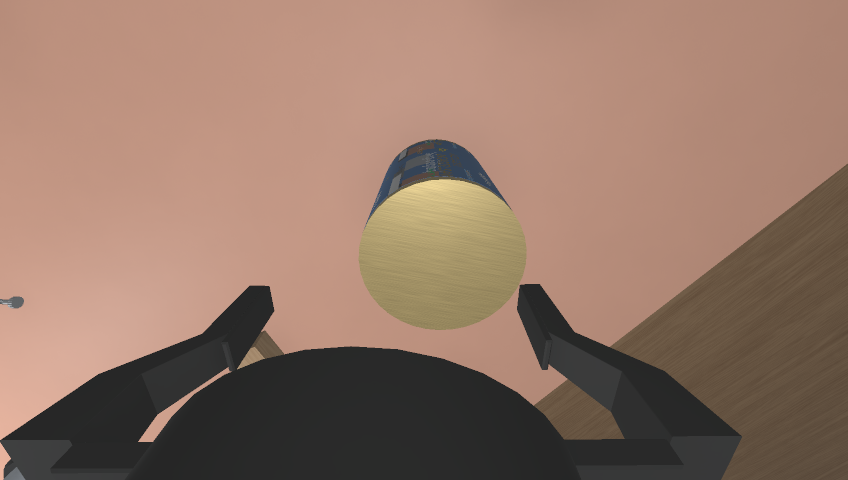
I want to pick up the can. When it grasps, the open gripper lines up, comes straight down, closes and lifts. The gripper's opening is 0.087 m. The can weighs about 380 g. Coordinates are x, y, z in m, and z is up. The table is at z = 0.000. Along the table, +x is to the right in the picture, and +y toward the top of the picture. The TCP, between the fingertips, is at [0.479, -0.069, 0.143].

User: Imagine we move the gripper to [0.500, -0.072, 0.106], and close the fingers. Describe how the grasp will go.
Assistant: It's held firmly, and lifts cleanly.
